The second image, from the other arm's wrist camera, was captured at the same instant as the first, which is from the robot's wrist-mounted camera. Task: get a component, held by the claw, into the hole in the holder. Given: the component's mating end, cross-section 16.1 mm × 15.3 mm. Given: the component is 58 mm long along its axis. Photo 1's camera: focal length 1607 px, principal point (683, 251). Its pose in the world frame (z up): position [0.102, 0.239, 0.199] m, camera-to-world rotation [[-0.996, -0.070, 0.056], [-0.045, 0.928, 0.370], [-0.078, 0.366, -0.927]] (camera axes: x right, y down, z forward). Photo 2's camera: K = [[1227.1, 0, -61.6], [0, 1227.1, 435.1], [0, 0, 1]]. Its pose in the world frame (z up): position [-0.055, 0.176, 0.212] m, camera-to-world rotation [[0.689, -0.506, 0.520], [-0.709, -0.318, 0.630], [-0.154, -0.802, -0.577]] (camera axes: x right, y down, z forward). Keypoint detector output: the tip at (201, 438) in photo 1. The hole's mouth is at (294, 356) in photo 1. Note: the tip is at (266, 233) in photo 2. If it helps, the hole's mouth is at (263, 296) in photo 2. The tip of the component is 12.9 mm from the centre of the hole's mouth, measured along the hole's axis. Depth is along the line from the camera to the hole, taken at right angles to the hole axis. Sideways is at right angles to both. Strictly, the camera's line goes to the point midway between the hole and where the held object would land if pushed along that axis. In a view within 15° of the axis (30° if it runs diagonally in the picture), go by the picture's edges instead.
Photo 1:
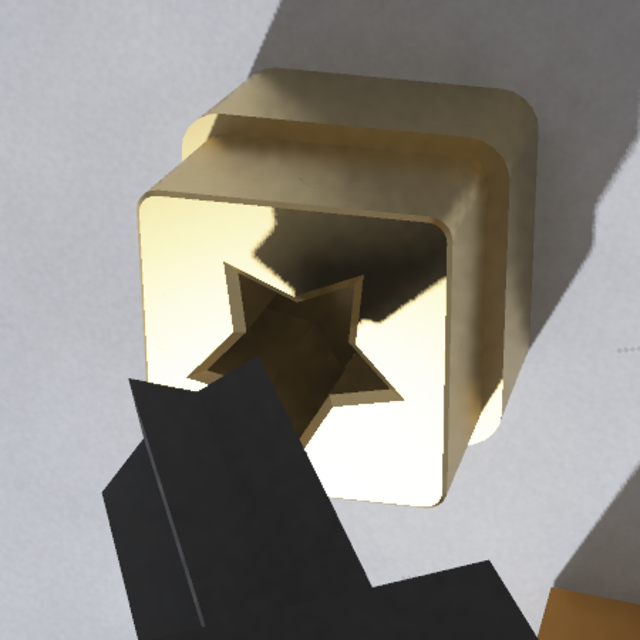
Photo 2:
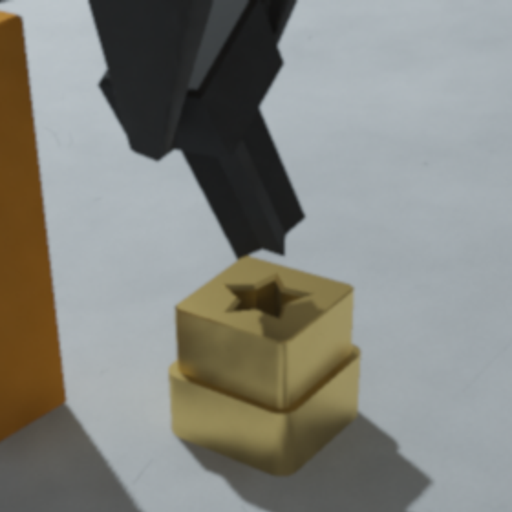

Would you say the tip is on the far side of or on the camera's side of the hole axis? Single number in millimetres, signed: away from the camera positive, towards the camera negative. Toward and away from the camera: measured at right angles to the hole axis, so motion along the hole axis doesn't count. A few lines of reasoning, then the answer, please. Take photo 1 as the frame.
Photo 1: tip at (201, 438), hole at (294, 356)
Photo 2: tip at (266, 233), hole at (263, 296)
Let g be the gap along the axis, d the offset away from photo 1's camera, and s the offset to the right in photo 1
s ≈ -2.2 mm
In photo 1 it looks 9.5 mm out along the axis: 0.51 g + 0.86 d + 0.01 s = 9.5
In photo 2 it looks 13.1 mm out along the axis: 0.86 g + 0.46 d - 0.2 s = 13.1
Solving: g = 12.9 mm, d = 3.4 mm
Answer: +3.4

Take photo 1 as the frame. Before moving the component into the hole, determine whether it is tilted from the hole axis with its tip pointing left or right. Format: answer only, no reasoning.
Left

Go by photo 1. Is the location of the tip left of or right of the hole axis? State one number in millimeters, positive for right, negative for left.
-2.2

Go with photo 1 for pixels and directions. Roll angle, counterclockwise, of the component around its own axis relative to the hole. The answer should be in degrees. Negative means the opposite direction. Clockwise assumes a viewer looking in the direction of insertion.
+4
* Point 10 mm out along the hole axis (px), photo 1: (257, 408)
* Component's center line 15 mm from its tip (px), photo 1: (236, 532)
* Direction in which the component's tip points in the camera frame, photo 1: [-0.42, -0.36, 0.83]
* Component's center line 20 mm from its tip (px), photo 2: (238, 174)
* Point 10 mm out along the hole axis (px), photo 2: (263, 254)
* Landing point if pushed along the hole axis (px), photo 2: (266, 286)
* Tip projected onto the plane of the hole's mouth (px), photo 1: (254, 369)

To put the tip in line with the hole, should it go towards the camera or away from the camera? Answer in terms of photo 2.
Towards

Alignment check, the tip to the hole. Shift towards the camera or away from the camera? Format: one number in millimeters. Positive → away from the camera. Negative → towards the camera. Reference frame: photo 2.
-4.0

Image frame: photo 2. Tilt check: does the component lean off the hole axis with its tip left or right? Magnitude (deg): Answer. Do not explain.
15° right
